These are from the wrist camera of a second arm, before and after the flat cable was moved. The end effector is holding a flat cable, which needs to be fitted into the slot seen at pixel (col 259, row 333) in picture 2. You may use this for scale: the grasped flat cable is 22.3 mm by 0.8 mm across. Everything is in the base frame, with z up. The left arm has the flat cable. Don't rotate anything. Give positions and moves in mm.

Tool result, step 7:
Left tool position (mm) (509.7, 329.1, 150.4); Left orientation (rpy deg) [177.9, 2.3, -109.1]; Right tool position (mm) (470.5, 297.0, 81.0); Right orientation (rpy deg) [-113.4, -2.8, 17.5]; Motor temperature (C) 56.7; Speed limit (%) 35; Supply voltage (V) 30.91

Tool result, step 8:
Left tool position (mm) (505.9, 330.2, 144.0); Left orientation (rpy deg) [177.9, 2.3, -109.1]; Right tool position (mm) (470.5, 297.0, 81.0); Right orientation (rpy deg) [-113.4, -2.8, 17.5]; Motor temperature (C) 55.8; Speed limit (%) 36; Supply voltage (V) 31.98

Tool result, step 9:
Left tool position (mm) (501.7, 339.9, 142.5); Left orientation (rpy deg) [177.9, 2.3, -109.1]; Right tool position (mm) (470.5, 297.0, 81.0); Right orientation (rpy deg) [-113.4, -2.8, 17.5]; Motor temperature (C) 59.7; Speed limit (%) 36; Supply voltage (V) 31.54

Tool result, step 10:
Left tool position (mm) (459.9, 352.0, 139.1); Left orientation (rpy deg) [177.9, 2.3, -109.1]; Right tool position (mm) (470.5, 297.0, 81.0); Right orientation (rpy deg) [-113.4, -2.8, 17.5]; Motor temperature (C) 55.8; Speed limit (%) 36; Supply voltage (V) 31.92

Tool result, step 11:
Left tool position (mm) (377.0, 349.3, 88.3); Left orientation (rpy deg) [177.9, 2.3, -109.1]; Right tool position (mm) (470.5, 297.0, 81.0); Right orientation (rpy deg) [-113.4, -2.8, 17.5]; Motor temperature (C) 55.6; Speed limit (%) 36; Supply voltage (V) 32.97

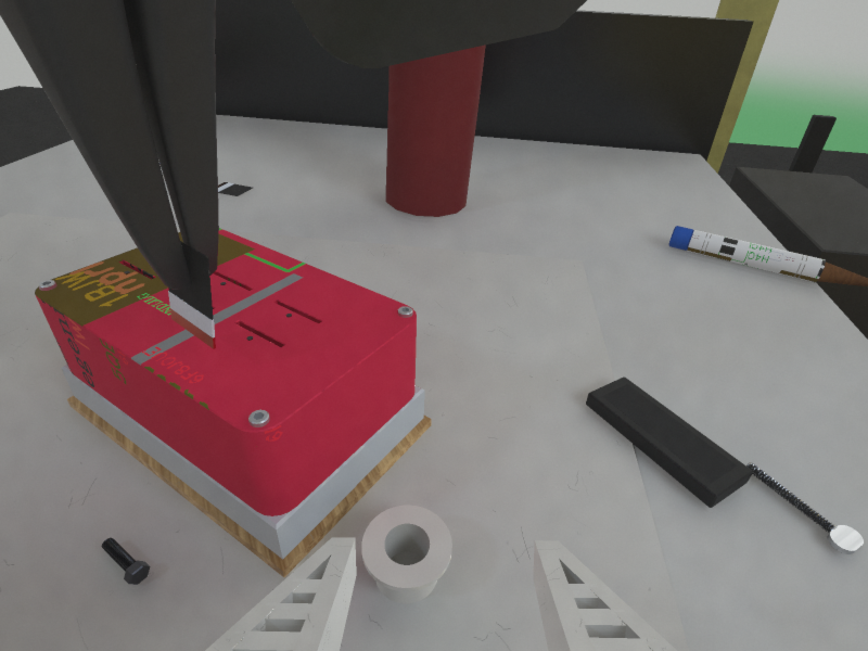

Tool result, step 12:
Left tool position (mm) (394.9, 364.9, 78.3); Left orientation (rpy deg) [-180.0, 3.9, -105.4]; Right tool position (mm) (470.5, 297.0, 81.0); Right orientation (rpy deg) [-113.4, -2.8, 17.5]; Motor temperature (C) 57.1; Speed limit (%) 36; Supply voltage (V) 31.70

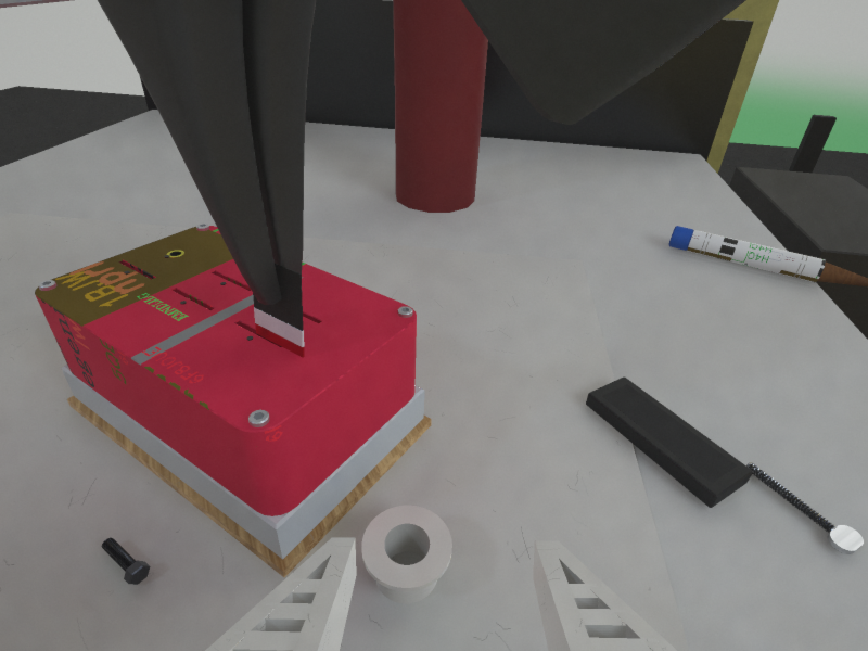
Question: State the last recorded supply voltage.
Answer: 31.70 V
